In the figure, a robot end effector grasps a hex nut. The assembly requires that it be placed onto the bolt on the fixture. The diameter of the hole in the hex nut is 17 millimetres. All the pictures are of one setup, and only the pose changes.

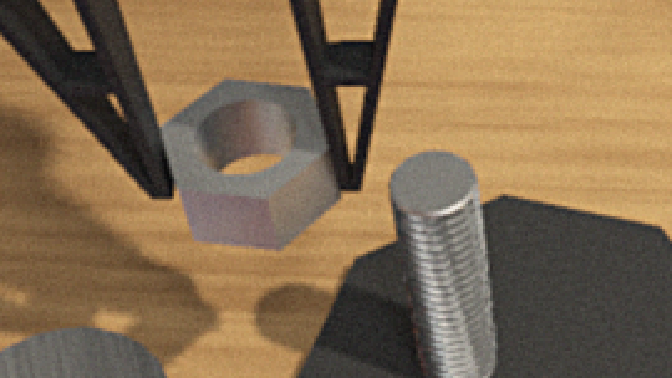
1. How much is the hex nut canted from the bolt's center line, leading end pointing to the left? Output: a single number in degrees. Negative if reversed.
1
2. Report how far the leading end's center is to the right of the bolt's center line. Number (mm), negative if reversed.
-29.3
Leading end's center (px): [259, 190]

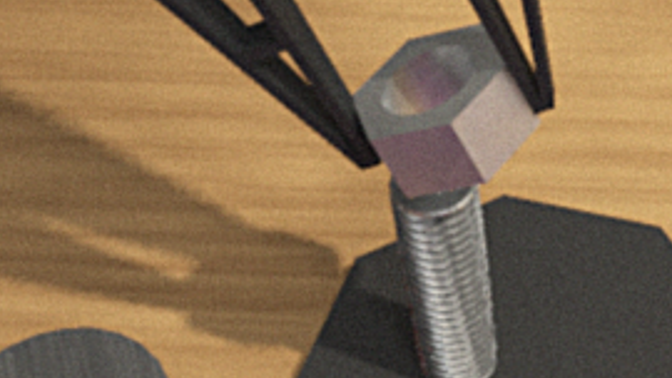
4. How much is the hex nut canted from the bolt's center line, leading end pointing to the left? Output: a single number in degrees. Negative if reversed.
-19
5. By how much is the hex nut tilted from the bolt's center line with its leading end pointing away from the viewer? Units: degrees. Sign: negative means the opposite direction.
-11
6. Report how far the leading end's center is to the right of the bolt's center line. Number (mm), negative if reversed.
6.2
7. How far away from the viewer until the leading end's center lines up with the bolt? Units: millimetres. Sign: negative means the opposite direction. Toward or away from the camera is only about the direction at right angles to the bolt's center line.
-0.4
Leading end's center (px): [463, 139]

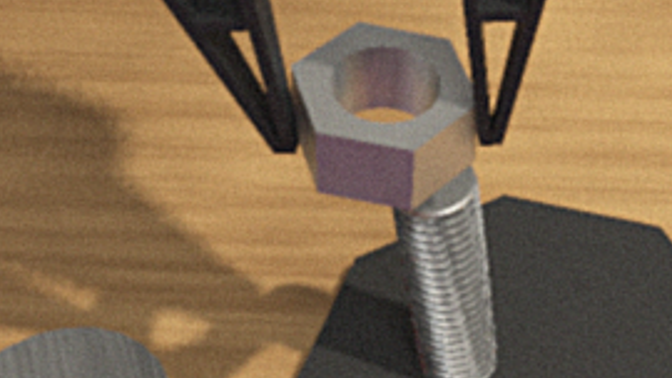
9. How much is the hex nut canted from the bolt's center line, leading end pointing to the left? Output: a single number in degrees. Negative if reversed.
8
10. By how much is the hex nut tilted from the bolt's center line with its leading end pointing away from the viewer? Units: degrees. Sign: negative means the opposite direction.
0
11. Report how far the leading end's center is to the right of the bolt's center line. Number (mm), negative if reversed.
-7.0
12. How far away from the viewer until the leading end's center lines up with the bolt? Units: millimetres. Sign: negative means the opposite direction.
7.7
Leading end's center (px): [383, 145]

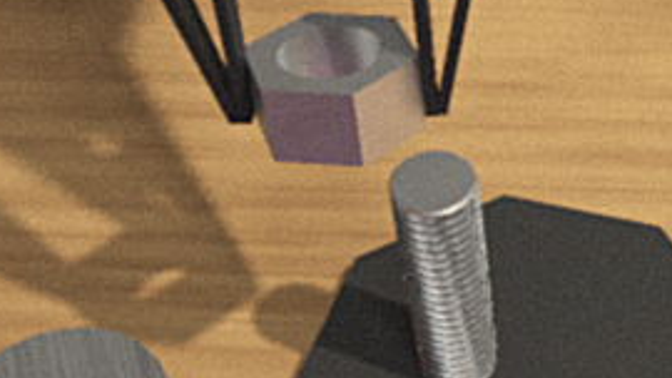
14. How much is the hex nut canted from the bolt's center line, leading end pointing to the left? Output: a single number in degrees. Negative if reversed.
2
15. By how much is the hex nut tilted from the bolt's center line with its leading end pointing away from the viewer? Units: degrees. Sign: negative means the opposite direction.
-14
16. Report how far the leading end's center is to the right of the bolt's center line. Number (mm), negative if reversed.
-13.4
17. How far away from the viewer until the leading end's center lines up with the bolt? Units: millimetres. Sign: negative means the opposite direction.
-3.1
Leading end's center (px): [341, 123]

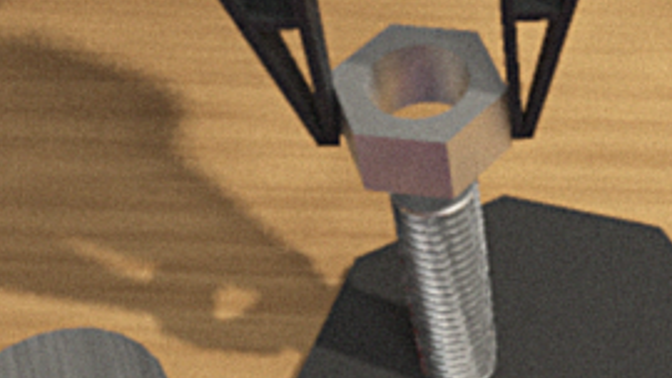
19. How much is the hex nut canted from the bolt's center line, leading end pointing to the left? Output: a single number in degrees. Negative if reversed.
0
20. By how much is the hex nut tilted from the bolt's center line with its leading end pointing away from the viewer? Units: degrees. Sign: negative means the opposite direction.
0
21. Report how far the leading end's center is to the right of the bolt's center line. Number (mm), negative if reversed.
0.0
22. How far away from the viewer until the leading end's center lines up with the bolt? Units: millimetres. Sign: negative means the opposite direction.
0.0
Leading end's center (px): [426, 138]

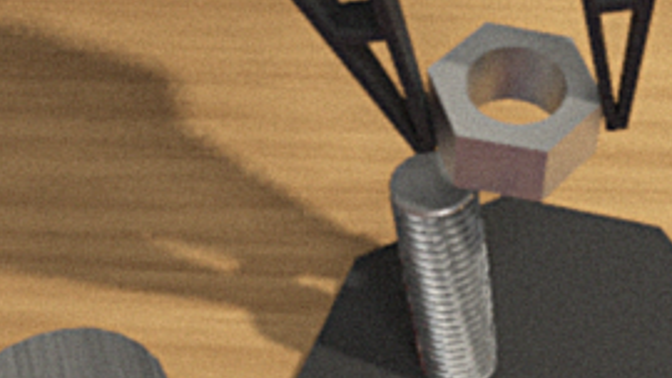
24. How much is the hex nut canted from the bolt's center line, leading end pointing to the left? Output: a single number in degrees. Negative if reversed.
6
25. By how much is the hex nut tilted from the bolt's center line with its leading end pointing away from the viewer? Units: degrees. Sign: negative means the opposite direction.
4
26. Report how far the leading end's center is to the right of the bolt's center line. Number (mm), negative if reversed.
14.3
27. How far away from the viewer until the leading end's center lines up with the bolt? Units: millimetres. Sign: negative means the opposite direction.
-1.3
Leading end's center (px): [511, 137]

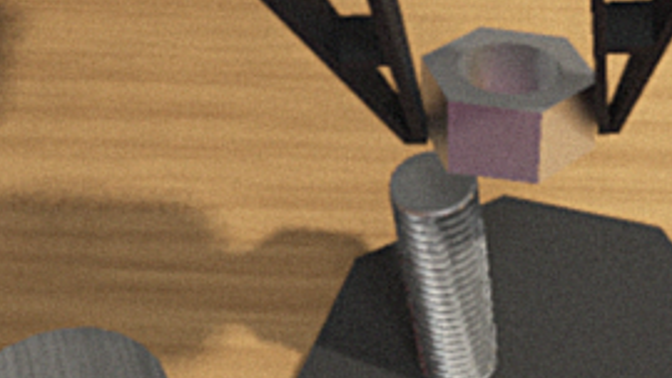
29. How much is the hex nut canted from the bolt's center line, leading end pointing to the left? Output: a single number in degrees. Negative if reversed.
7
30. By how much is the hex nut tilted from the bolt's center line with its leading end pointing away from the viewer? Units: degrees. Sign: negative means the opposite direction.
-14
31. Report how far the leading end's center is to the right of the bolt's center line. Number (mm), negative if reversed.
13.5
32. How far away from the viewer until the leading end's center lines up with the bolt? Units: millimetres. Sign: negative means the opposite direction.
2.2
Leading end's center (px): [507, 138]

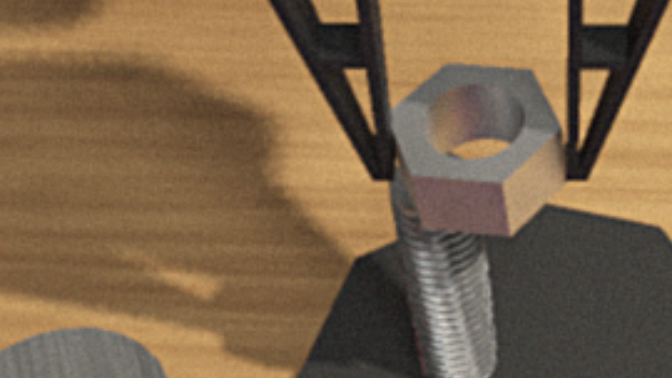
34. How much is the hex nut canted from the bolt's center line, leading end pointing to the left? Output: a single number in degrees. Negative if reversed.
-2
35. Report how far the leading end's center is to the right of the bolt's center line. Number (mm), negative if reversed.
8.7
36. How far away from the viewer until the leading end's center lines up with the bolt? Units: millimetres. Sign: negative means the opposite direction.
4.3
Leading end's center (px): [482, 175]
